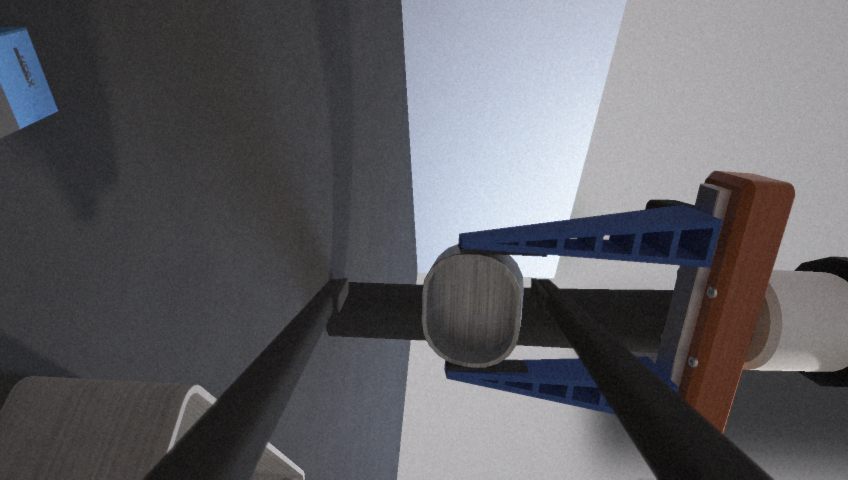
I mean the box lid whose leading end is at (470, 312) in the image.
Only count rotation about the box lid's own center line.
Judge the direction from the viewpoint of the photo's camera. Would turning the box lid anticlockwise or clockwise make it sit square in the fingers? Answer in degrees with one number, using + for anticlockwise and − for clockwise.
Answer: -4
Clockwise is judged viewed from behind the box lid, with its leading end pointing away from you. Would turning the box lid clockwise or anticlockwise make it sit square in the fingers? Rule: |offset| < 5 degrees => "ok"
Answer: ok
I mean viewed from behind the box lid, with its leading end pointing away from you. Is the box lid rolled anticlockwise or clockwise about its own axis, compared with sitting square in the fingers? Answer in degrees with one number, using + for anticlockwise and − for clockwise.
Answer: -4
